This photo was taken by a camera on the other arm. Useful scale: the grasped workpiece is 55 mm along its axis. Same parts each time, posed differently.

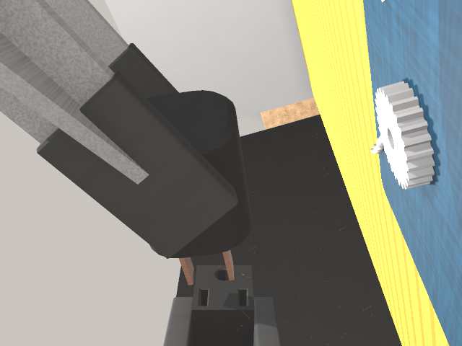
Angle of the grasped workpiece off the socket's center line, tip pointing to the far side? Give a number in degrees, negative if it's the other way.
15
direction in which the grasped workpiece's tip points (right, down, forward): [0.14, 0.75, 0.65]

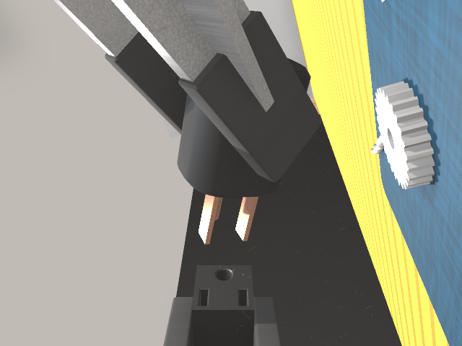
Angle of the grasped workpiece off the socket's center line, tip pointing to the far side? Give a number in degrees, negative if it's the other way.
1
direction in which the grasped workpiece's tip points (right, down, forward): [-0.19, 0.88, 0.43]

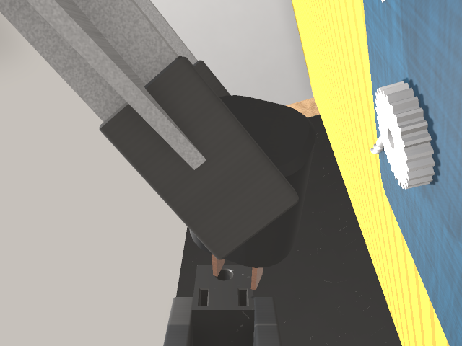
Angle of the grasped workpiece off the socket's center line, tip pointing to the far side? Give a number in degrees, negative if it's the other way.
19
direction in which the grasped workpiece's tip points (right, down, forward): [0.00, 0.71, 0.70]

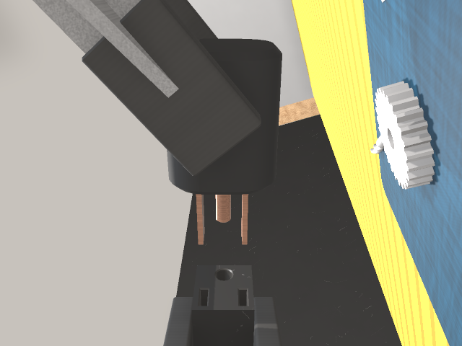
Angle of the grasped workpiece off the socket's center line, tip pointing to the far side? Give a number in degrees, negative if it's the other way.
0
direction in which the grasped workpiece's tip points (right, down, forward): [0.00, 0.90, 0.43]

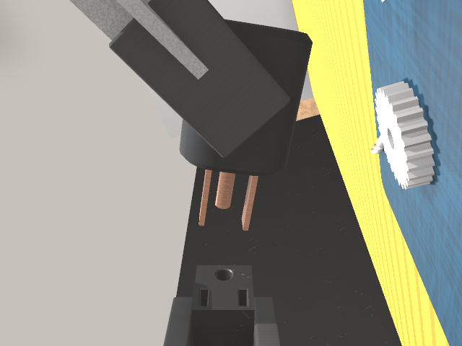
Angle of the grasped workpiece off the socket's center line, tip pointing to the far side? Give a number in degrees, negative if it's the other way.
-3
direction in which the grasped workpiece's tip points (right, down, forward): [-0.15, 0.92, 0.37]

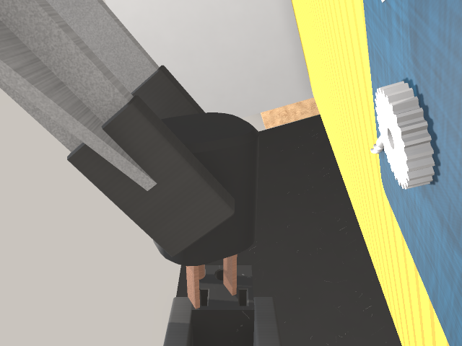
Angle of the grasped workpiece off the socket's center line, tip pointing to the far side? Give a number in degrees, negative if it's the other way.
-1
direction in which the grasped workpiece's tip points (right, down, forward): [0.00, 0.91, 0.42]
